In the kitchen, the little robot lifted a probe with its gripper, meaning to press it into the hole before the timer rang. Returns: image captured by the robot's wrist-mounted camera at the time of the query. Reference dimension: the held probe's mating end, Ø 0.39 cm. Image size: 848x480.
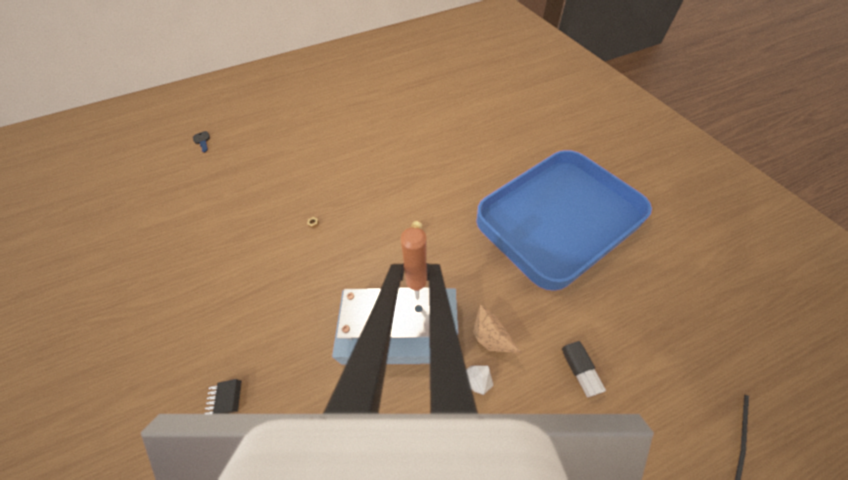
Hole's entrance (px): (418, 308)
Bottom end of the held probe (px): (417, 300)
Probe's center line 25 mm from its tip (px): (416, 285)
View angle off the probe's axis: 22 deg
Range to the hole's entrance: 23.5 cm
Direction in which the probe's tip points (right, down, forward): [0.00, 0.54, 0.84]
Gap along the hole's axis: 7.2 mm
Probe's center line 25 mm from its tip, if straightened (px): (414, 285)
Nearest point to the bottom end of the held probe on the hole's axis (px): (417, 304)
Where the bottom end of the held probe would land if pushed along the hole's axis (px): (418, 304)
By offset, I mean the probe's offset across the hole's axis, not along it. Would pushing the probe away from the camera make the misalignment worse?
Yes
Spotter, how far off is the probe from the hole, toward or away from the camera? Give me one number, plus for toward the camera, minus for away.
-3.0 mm
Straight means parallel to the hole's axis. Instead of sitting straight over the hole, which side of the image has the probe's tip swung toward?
Left
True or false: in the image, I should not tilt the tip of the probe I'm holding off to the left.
True
